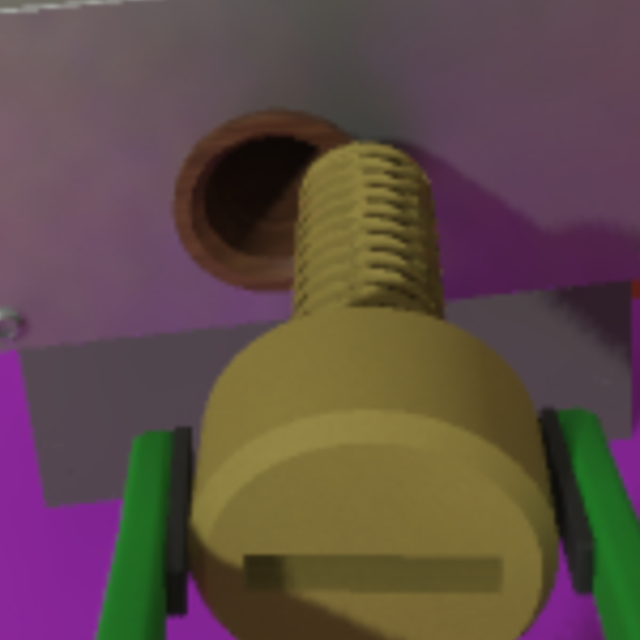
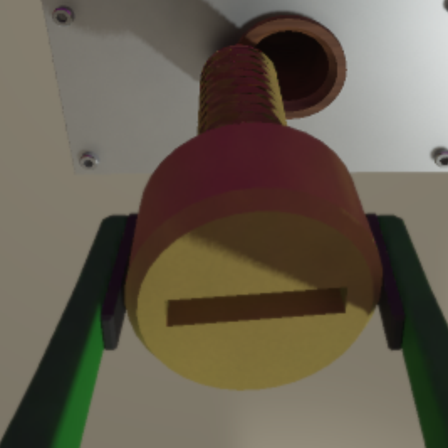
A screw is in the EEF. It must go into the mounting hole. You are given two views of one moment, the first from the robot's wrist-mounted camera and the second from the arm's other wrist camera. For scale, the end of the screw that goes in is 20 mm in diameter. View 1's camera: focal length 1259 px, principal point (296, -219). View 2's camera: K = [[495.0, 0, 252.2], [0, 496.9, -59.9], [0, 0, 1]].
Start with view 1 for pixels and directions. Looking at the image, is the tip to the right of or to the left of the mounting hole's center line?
right

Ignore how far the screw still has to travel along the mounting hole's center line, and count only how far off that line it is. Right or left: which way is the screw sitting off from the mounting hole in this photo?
right

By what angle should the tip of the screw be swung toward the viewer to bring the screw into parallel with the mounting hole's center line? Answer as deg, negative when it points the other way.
-1.0

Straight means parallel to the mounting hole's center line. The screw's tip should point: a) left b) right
a
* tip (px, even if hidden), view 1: (366, 197)
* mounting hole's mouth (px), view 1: (276, 207)
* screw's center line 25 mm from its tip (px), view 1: (368, 322)
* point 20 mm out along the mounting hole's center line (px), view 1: (284, 301)
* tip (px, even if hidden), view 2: (237, 77)
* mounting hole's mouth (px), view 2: (288, 70)
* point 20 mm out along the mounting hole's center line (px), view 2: (291, 122)
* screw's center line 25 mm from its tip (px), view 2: (243, 143)
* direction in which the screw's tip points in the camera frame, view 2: [-0.07, -0.29, 0.96]
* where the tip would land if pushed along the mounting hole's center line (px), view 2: (238, 74)
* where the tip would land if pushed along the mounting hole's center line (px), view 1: (365, 192)

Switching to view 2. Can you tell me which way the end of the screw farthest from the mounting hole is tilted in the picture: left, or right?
Right

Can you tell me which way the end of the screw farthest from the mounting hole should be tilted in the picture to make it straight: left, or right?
Left

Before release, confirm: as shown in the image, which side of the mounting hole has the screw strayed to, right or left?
Left
